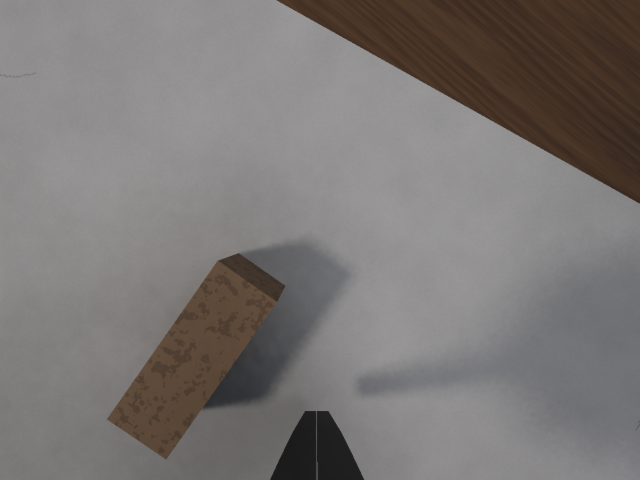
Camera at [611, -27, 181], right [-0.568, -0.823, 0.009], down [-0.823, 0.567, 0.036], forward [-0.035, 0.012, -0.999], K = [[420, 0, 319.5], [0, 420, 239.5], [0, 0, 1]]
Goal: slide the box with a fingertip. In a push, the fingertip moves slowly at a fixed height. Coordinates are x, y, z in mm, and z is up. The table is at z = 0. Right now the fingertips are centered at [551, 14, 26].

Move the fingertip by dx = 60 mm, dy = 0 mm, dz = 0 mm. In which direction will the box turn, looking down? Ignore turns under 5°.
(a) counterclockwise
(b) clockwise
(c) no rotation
a

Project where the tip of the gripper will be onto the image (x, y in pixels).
[225, 289]

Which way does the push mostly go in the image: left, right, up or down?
up

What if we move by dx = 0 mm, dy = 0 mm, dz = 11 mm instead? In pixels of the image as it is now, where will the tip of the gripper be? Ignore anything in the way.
[317, 435]
